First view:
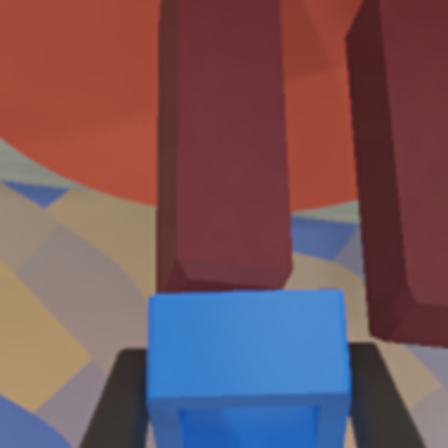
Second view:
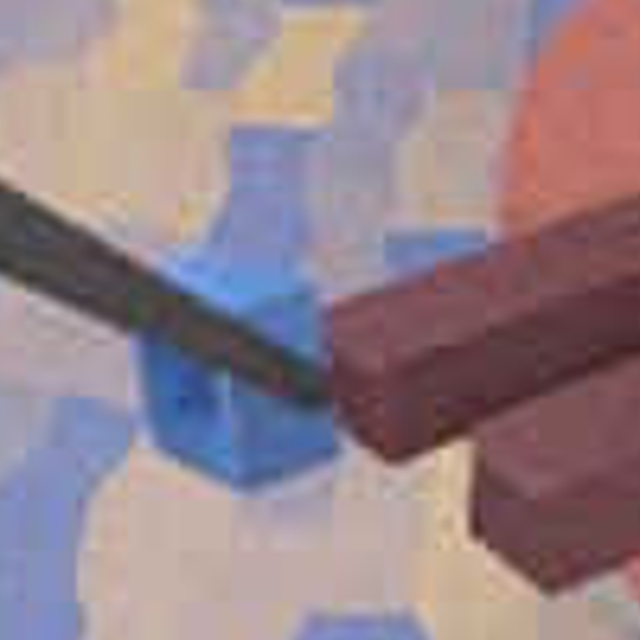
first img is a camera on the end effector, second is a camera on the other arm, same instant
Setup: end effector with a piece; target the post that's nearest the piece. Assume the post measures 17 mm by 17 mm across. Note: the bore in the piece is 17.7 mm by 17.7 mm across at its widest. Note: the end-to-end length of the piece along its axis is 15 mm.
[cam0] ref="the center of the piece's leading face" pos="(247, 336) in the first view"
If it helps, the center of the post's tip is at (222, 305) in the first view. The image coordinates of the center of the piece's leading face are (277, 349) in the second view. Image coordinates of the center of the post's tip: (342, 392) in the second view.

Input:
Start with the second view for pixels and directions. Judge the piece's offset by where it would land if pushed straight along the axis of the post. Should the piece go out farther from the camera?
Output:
Yes
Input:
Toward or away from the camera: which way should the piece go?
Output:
Away from the camera
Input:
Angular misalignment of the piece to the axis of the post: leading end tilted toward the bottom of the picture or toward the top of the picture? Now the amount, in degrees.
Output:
0 degrees
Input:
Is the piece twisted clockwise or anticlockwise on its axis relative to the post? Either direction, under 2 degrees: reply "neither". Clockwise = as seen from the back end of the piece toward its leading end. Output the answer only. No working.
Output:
anticlockwise
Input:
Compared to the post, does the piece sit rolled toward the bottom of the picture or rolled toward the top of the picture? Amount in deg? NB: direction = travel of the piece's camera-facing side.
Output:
15 degrees up
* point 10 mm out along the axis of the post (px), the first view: (223, 365)
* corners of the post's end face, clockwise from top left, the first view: (188, 278), (276, 288), (253, 329), (170, 321)
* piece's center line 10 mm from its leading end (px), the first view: (249, 403)
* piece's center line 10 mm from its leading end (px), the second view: (212, 373)
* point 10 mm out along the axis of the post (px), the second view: (281, 416)
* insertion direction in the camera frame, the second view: [0.81, -0.32, 0.48]
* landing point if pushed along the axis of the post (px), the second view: (345, 324)
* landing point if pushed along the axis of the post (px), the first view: (245, 267)
